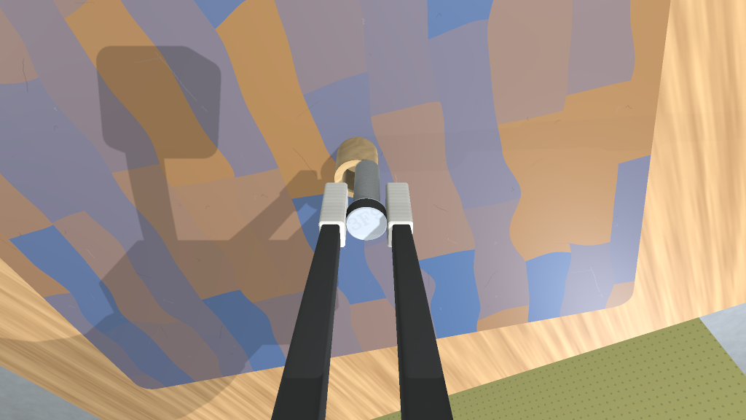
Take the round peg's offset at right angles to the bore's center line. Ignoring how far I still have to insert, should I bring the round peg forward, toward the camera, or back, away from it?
I should bring it back.
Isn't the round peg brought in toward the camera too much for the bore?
Yes
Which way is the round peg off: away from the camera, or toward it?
toward
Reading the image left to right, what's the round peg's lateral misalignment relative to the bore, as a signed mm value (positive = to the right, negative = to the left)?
+5 mm
